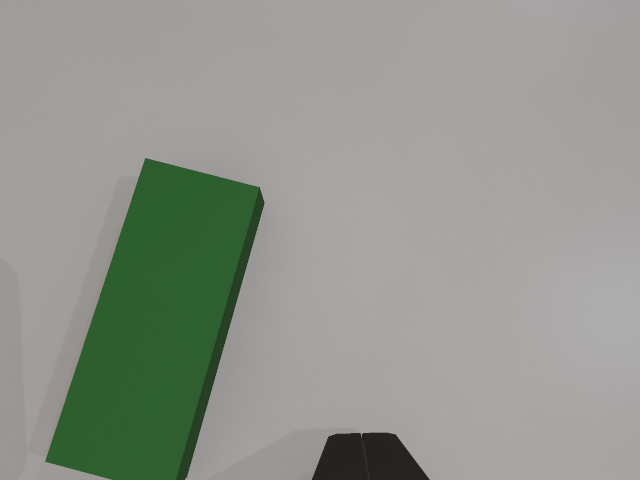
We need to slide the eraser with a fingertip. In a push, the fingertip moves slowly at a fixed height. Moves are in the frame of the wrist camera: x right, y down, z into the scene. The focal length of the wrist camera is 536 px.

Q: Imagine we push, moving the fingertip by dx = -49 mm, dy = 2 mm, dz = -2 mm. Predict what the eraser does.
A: It slides, and turns clockwise by about 30° (seen from above).

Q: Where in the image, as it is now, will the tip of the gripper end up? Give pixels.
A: (97, 456)

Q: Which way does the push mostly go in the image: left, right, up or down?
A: left

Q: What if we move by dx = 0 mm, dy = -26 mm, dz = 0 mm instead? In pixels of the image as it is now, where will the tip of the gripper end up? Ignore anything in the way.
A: (361, 298)
